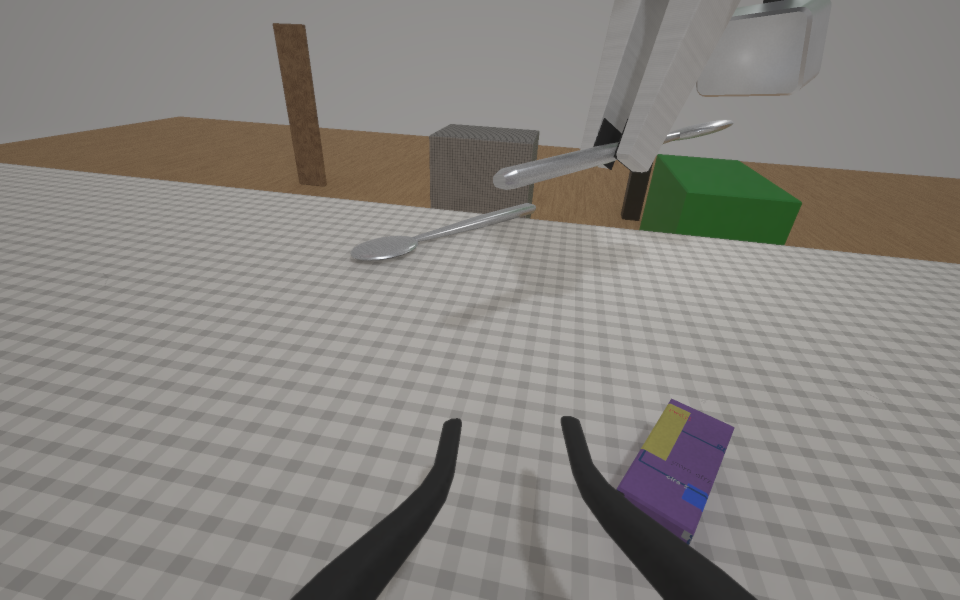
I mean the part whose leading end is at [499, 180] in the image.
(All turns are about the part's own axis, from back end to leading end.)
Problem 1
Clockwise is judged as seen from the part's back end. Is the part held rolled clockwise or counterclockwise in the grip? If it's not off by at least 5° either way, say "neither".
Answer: clockwise
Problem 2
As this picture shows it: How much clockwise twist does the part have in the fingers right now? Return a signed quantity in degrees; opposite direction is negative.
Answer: -13
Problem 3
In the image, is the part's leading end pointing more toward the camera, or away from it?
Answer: toward
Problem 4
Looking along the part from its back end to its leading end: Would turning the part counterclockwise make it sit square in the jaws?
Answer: yes
